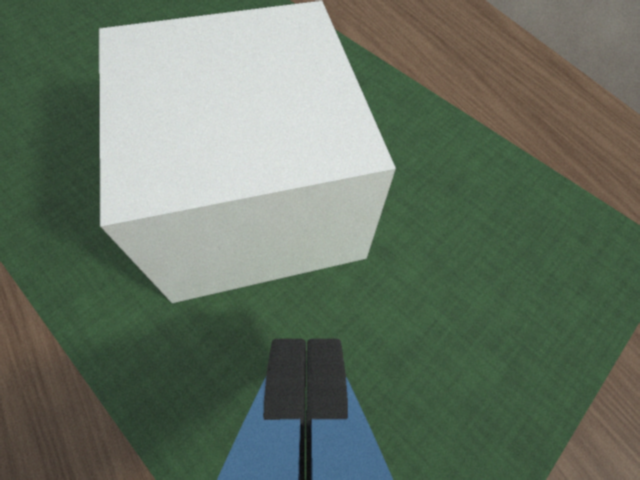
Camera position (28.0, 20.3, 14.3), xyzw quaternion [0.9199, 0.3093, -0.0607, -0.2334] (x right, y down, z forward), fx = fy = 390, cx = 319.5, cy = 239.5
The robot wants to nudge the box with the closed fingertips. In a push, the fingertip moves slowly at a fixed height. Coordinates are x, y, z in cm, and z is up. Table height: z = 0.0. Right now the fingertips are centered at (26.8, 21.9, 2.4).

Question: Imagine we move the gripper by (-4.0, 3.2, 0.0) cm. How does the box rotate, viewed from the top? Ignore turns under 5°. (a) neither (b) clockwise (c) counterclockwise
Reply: a
